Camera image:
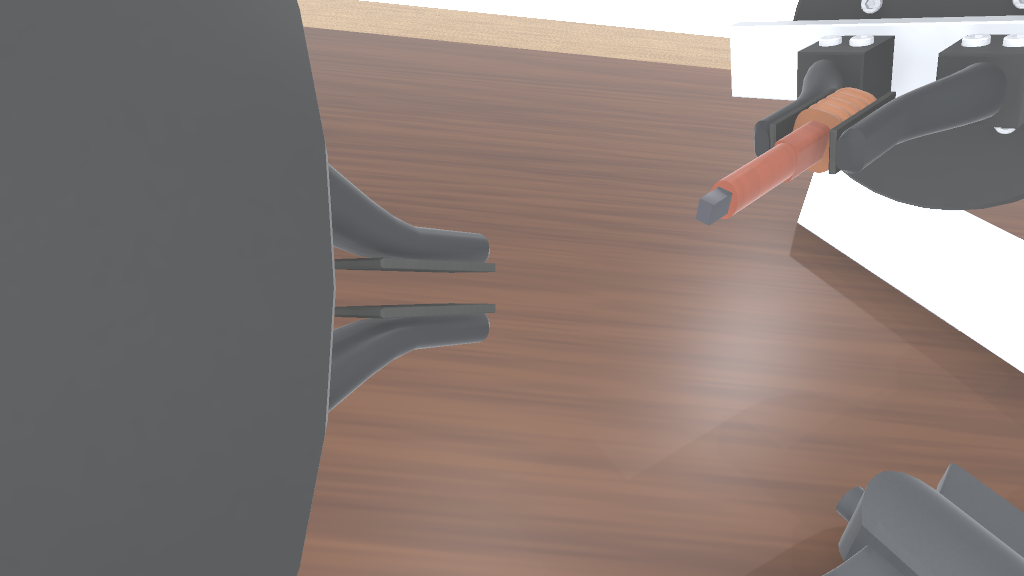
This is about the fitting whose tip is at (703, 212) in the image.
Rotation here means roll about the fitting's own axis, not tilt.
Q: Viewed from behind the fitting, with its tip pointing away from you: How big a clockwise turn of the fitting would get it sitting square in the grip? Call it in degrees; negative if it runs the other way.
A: 15.6
